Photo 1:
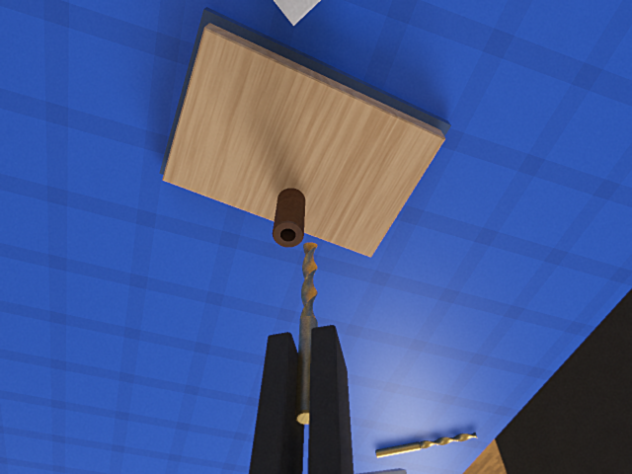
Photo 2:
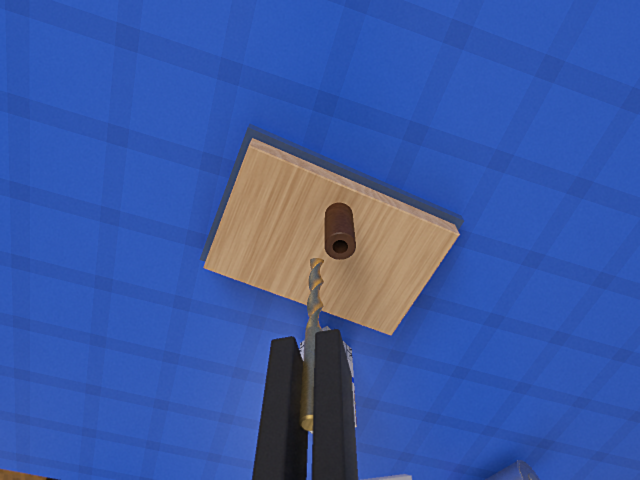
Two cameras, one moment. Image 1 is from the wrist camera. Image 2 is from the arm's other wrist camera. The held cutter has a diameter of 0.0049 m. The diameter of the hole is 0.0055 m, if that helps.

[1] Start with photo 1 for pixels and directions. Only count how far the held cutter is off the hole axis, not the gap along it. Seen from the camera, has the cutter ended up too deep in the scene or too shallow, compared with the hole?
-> Too shallow
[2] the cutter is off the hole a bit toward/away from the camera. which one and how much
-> toward, 1.6 mm
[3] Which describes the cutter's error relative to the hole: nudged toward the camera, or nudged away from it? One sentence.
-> It's nudged toward the camera.
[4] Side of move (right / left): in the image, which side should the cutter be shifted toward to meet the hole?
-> Left
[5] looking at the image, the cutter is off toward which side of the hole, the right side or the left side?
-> the right side
